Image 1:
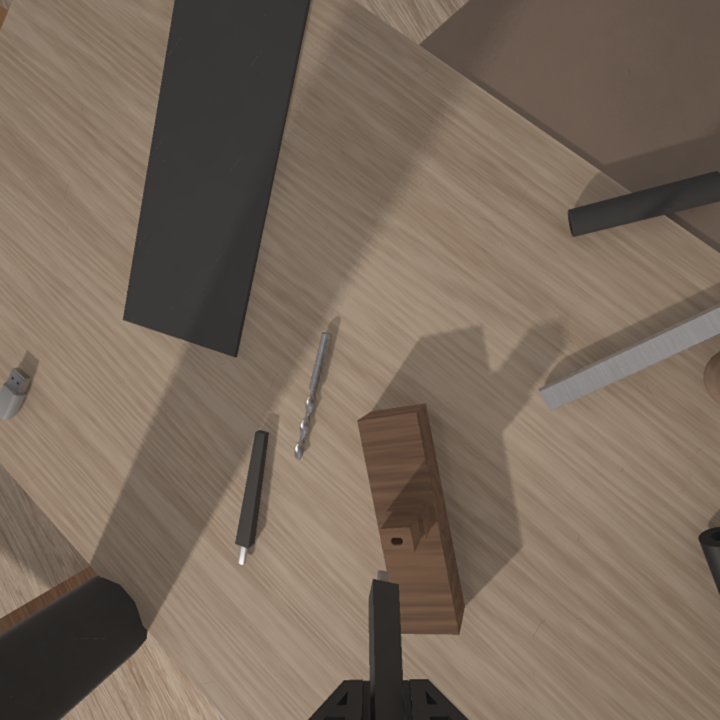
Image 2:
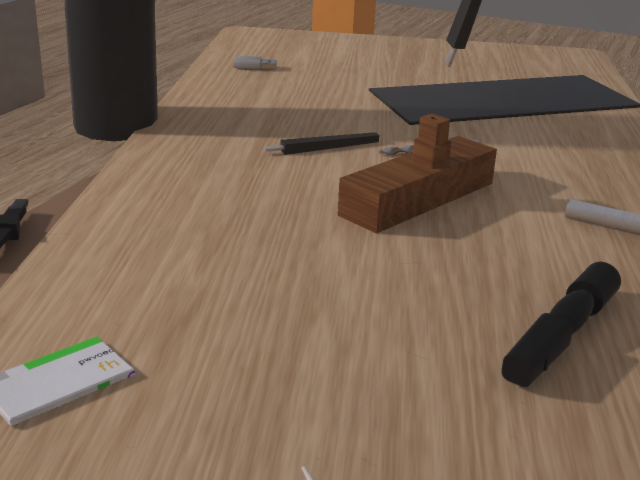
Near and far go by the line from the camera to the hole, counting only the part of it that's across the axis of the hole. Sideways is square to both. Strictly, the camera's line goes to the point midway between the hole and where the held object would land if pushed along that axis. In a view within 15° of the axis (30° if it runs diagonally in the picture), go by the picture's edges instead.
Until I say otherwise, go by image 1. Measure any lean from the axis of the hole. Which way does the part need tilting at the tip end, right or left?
Right
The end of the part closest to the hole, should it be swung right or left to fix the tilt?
It should be swung right.
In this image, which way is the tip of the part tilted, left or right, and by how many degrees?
Left, 13 degrees
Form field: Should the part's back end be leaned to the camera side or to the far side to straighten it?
The back end should be leaned 10° to the far side.
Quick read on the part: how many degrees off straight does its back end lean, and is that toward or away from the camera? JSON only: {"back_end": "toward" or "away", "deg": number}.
{"back_end": "toward", "deg": 10}
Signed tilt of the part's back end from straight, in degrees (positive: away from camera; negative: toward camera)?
-10°
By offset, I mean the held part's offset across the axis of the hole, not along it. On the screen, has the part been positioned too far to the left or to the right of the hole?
It has been positioned too far to the right.
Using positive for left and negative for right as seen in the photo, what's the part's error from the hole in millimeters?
-1.2 mm
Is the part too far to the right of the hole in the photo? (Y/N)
Y
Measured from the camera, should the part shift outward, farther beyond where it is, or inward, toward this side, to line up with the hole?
Outward
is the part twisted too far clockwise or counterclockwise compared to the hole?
clockwise
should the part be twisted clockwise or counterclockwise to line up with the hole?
counterclockwise
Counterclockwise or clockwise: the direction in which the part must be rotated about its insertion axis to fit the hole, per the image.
counterclockwise
